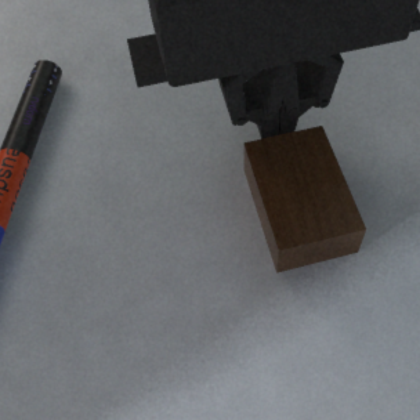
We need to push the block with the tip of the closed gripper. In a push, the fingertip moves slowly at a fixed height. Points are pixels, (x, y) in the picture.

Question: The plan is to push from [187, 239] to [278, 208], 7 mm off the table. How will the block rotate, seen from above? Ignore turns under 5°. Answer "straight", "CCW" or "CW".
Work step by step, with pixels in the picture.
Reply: In the picture, it goes mostly right.
The center of mass is at [300, 196]. Projected to the push's height, it's at [299, 202].
The push's line passes through the center of mass.
Pushing right, through the center of mass, slides it with almost no turn.
Answer: straight
